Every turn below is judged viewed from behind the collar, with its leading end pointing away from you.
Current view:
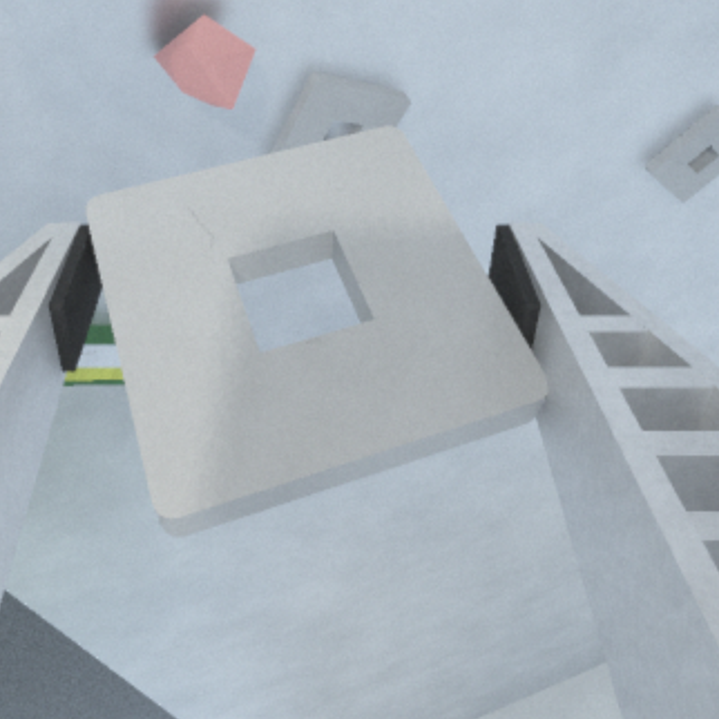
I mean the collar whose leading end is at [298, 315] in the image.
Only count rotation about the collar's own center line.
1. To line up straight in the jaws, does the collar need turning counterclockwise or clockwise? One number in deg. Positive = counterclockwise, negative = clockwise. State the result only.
-18

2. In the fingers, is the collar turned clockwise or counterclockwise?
counterclockwise
